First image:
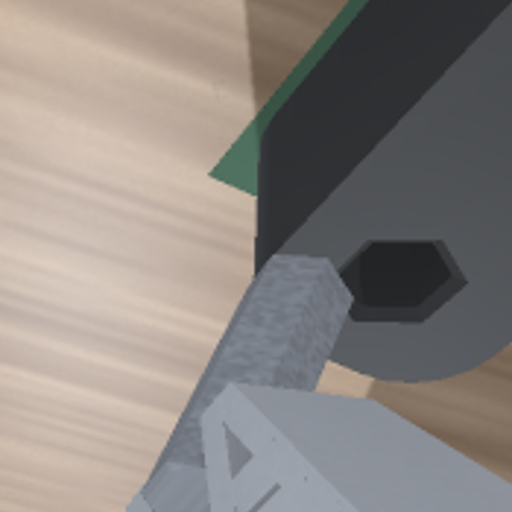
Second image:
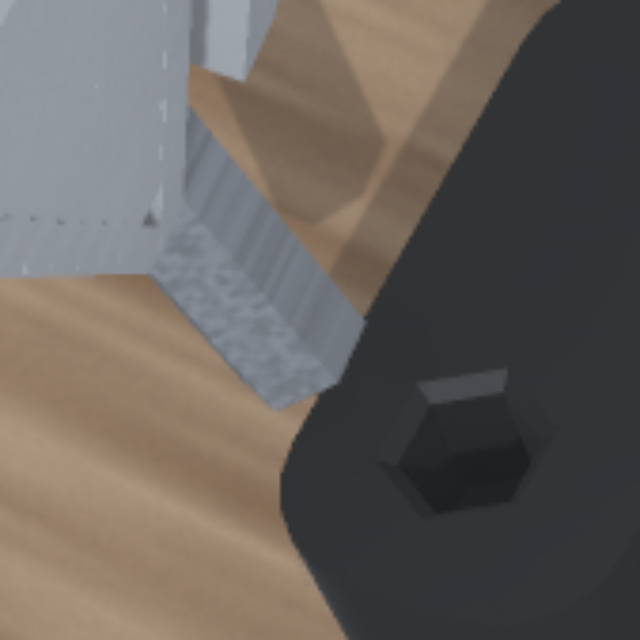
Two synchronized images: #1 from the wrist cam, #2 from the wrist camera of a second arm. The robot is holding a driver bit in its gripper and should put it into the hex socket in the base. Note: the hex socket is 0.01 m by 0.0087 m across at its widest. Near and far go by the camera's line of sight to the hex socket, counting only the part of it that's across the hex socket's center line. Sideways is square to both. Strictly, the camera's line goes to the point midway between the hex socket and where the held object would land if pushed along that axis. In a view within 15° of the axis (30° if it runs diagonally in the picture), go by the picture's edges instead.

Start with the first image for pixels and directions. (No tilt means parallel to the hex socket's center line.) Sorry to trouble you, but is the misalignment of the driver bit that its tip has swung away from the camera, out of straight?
Yes

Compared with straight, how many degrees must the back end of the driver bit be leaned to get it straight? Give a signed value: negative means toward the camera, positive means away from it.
+9.3°

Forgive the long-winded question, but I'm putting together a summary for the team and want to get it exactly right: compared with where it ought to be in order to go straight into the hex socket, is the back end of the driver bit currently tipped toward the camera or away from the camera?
Toward

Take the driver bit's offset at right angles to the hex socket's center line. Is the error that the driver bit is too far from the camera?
No

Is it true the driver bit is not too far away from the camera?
Yes

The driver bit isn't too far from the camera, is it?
No, it isn't.

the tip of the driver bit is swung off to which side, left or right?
right

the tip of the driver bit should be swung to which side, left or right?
left

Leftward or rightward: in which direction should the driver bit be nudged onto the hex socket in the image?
Rightward

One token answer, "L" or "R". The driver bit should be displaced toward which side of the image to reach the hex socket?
R

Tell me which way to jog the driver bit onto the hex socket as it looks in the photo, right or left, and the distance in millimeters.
Right, 8 millimeters

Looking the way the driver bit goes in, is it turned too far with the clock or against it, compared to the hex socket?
Against it

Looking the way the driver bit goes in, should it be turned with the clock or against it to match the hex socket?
With it
